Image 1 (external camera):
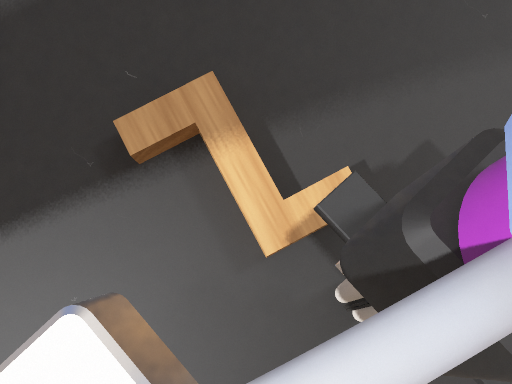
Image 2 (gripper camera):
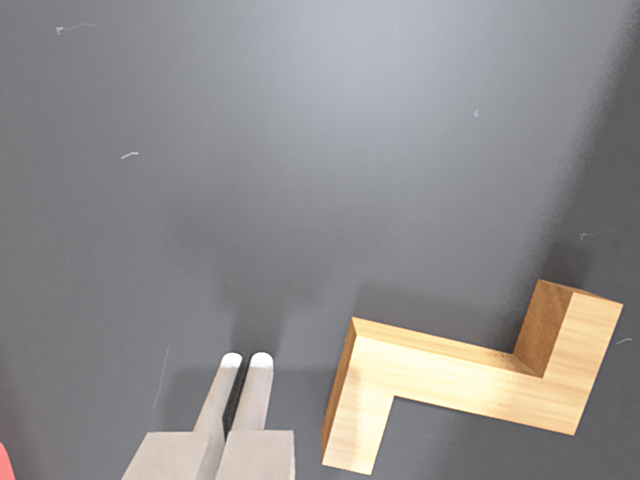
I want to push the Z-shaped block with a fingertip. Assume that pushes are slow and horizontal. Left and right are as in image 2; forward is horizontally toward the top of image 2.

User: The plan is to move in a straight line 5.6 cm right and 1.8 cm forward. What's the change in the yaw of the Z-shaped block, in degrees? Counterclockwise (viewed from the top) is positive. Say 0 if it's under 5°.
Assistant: -11

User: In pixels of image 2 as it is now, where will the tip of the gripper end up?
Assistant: (386, 322)

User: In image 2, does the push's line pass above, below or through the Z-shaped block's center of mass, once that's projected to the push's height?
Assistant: Above it
